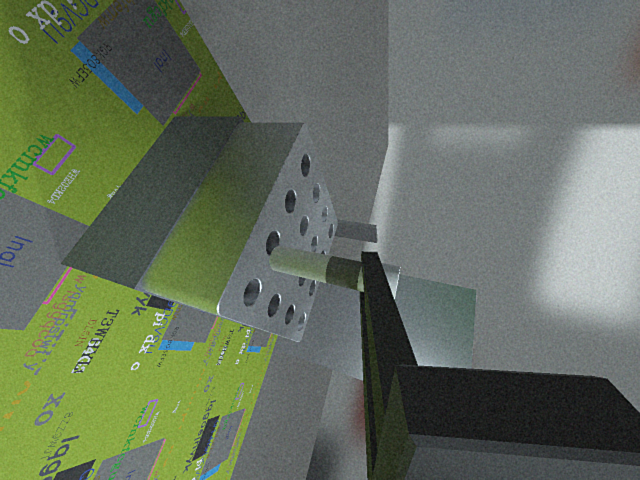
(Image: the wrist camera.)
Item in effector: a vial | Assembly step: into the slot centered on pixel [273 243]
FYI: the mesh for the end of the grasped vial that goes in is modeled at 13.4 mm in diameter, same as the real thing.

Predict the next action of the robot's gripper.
Move the vial 7.7 mm toward the top of the picture and 13.7 mm further from the camera. Then guide it straight in.
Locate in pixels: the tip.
(275, 257)
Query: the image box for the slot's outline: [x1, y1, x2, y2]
[266, 230, 279, 255]
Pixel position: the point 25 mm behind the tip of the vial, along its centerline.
(319, 267)
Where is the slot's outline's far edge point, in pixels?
(279, 244)
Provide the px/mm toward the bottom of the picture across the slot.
1.7
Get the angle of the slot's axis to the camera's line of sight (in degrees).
60.0°
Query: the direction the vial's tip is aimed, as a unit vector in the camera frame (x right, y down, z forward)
[-0.93, -0.17, 0.34]
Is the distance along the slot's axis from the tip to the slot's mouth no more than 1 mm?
No
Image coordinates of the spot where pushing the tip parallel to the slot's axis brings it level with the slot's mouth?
(258, 253)
